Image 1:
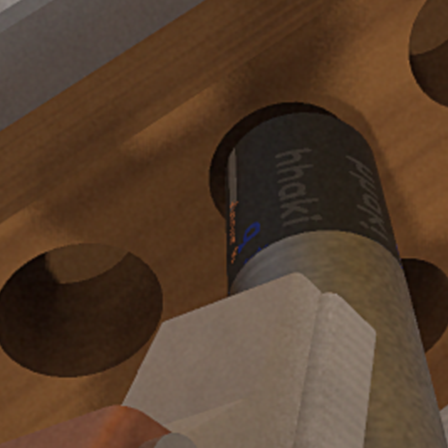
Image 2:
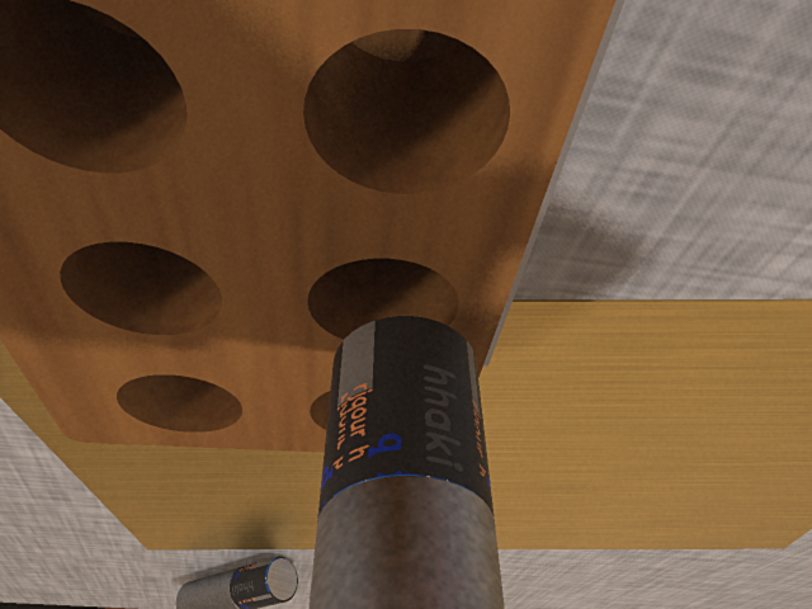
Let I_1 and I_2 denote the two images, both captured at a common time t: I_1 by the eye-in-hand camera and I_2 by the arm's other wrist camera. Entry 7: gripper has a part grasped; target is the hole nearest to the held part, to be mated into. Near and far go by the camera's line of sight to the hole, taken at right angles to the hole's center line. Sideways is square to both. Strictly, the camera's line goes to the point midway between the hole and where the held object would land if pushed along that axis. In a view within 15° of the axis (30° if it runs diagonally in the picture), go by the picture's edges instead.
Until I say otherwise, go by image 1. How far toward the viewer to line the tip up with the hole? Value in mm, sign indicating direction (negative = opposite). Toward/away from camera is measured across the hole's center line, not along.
-3.6
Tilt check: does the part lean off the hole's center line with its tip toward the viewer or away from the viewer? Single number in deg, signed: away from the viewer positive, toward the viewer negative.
-2
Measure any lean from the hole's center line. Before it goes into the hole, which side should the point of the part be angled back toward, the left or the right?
It should be angled back toward the left.
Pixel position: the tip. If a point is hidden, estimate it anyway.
[302, 175]
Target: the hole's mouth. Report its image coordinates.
[286, 172]
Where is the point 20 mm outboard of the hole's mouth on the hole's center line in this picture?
[324, 235]
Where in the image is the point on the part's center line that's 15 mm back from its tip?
[311, 240]
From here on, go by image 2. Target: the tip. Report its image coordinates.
[404, 367]
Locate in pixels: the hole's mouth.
[383, 306]
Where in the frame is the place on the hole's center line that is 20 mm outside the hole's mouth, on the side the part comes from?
[380, 426]
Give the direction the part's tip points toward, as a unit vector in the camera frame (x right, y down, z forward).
[-0.01, -0.65, 0.76]
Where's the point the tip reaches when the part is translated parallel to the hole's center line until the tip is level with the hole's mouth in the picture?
[404, 315]
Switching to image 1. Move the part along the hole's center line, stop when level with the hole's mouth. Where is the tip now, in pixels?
[285, 148]
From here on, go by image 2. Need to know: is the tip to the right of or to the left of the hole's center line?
Right
